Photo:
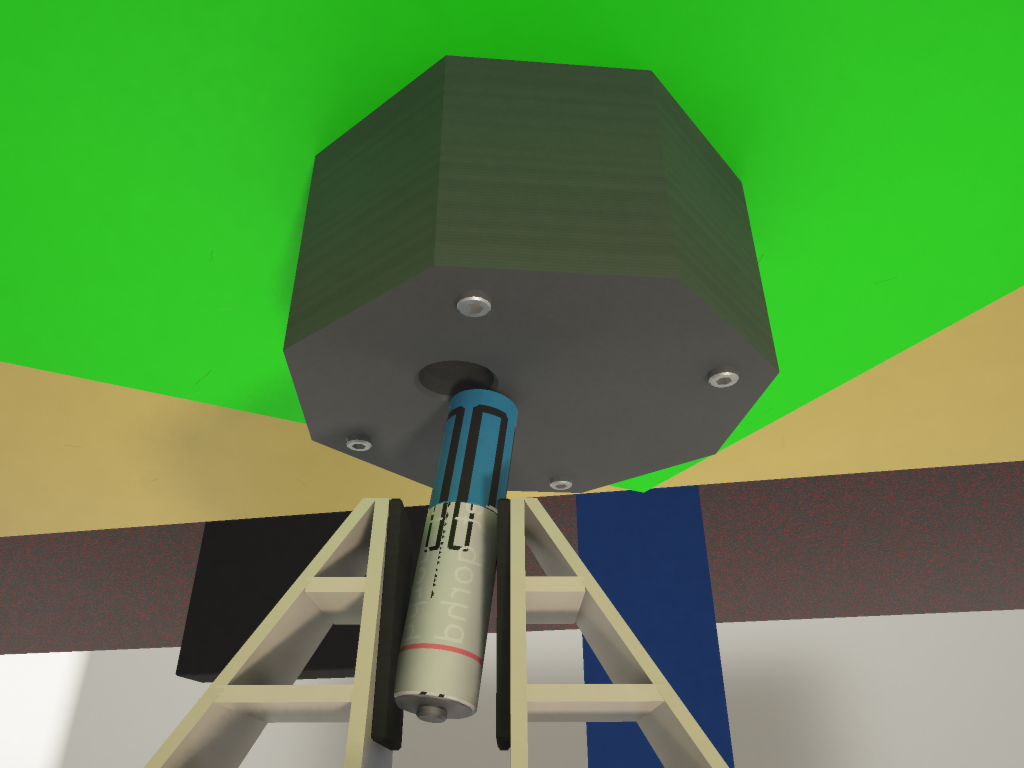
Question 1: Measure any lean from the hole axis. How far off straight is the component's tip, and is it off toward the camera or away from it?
7°, away from the camera

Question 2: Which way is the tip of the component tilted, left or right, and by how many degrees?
Right, 7 degrees

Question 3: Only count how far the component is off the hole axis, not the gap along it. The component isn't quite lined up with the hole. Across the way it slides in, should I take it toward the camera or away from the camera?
toward

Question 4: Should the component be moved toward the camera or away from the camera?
toward the camera

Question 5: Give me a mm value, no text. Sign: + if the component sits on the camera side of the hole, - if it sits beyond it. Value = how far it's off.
-5.9

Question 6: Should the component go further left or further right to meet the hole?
left

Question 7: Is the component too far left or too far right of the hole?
right

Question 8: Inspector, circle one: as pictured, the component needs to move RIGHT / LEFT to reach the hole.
Left
